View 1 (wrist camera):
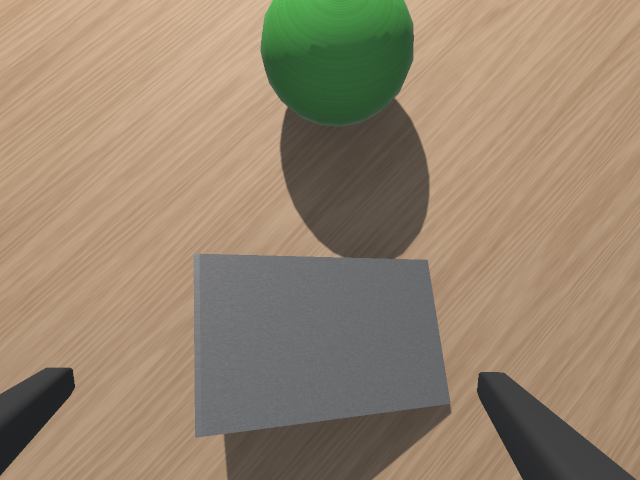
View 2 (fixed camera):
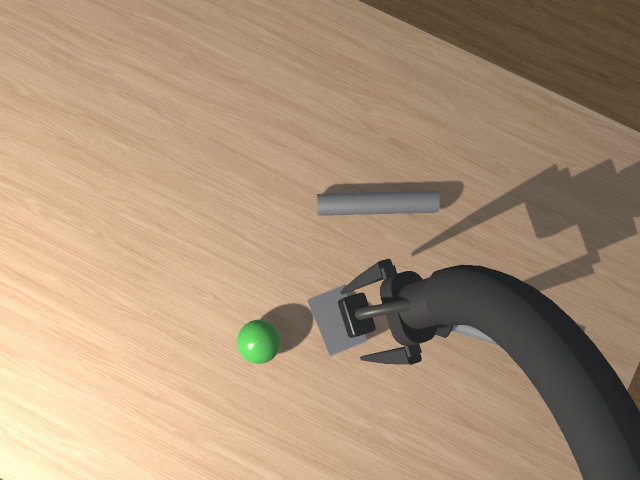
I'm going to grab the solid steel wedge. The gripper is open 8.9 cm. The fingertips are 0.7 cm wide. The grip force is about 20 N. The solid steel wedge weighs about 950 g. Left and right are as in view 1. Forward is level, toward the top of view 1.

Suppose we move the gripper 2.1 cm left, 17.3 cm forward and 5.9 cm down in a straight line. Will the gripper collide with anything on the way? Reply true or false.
true
